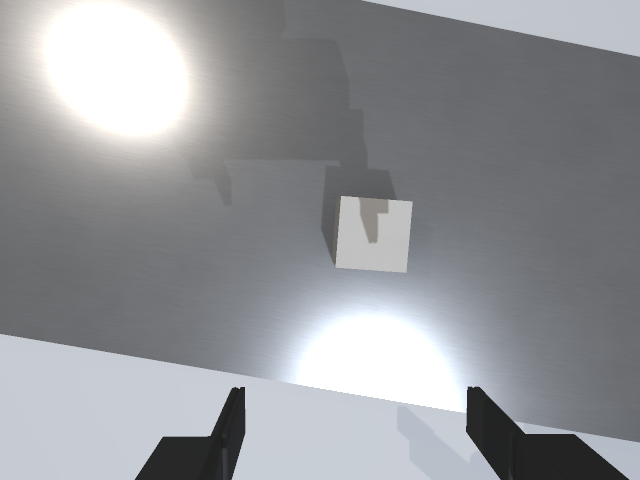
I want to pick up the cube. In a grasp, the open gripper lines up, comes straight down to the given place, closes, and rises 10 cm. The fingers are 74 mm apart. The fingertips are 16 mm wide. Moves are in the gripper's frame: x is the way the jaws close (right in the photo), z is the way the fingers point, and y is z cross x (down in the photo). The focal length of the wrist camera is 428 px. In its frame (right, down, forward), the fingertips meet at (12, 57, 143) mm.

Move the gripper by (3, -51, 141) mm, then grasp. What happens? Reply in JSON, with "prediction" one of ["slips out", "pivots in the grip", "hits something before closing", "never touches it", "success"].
{"prediction": "hits something before closing"}
